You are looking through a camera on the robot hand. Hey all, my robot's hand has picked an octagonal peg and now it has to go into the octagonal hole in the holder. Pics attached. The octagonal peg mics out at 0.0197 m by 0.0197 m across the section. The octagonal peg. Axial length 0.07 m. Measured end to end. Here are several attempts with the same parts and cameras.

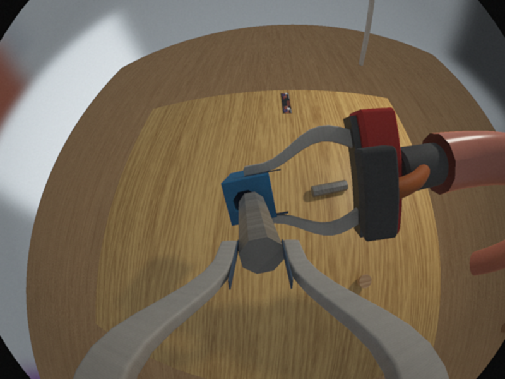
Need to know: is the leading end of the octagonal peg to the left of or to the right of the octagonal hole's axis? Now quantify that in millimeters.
4.9 mm right
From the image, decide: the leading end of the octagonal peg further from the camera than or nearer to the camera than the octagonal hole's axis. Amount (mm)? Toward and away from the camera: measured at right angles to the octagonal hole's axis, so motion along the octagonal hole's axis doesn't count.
0.6 mm nearer
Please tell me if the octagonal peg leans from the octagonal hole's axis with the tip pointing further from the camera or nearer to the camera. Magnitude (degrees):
3 degrees nearer
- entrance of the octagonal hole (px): (246, 203)
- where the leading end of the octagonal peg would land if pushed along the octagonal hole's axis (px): (251, 202)

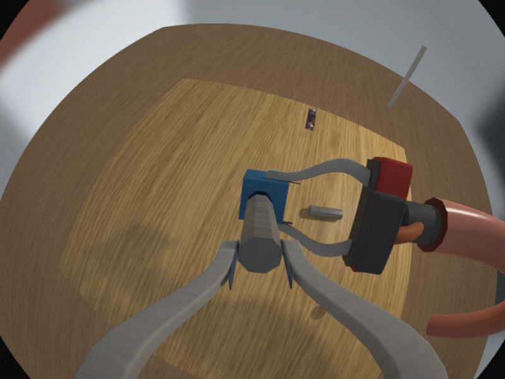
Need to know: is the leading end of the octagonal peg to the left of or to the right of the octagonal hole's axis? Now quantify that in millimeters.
0.3 mm left
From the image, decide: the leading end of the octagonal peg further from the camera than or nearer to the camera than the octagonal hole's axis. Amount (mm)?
0.1 mm nearer
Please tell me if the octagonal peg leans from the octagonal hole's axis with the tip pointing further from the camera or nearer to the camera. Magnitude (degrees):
1 degree nearer
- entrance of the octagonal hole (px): (259, 203)
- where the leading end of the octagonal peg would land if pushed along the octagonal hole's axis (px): (259, 203)

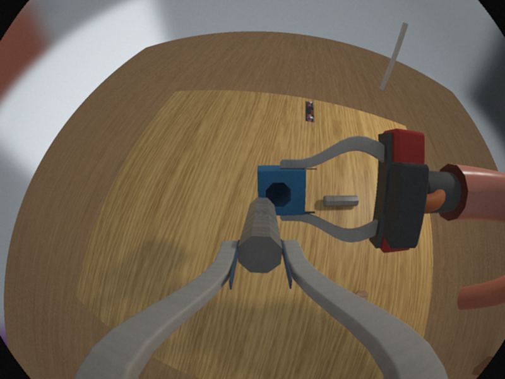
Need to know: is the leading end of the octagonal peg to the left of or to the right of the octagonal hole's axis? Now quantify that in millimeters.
15.6 mm left
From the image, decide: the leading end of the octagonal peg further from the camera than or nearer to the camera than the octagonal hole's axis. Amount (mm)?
7.7 mm further
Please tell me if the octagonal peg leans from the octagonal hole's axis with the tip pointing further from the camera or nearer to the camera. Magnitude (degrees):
0 degrees
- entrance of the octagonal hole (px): (278, 195)
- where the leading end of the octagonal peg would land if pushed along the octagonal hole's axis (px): (261, 208)

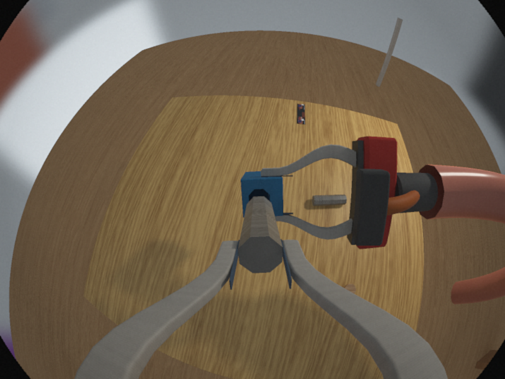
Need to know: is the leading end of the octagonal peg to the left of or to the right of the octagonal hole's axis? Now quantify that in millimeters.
0.0 mm
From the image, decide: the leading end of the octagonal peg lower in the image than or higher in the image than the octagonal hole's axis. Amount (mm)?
0.0 mm
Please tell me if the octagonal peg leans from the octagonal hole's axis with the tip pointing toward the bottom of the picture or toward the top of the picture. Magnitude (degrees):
0 degrees
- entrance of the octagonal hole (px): (259, 199)
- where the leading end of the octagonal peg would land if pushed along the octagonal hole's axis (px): (259, 199)
